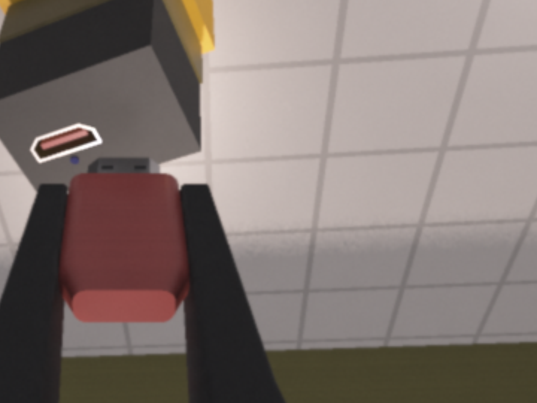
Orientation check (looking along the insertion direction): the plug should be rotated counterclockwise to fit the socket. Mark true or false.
True

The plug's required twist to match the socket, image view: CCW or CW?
CCW

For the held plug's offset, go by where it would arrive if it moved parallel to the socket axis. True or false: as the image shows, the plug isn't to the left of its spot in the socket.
True

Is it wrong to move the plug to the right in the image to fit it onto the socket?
Yes

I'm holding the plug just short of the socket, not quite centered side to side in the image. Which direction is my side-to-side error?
Rightward.

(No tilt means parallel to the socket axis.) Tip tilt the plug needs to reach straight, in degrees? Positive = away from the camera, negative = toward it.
-12°

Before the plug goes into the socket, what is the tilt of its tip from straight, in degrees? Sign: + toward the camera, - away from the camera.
-12°

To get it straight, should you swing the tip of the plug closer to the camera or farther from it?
closer

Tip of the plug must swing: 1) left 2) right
2

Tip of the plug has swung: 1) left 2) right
1

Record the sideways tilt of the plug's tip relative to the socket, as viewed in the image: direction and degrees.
Left, 2°

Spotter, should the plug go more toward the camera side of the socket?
No

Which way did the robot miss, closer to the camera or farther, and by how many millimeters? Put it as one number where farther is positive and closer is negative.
-10.3 mm

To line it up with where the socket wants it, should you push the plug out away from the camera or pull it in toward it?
Push out
